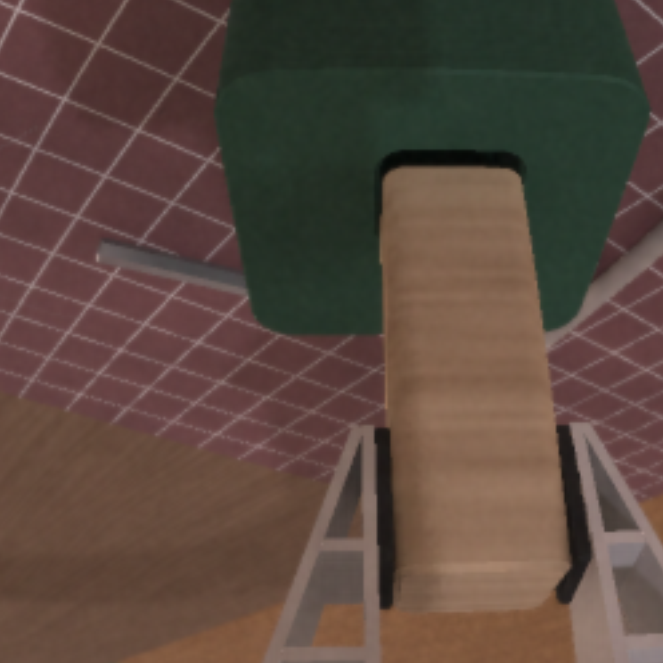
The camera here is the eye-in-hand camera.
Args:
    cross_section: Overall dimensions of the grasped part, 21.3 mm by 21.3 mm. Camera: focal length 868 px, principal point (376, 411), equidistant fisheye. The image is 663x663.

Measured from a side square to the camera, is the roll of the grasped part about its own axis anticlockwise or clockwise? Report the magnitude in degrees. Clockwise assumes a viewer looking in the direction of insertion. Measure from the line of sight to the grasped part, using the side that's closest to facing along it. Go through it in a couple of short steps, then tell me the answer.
Across its tip, its midline runs from (387, 208) to (508, 208)
Square to the camera, that would run from (387, 213) to (509, 203)
So it's rolled about 8° clockwise
Answer: Clockwise, 8°

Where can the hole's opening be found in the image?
(447, 200)

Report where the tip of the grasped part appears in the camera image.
(448, 208)

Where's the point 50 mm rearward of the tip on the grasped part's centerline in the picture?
(471, 504)

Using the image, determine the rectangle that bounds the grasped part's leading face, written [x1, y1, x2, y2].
[386, 166, 517, 245]

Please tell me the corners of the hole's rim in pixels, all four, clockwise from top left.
(380, 153), (524, 155), (505, 242), (378, 242)

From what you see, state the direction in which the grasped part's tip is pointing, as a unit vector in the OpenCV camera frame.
[-0.02, -0.89, 0.45]

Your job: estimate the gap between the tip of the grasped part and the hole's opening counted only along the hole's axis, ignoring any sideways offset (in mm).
1.6 mm

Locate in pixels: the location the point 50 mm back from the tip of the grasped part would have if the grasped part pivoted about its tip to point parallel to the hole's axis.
(471, 504)
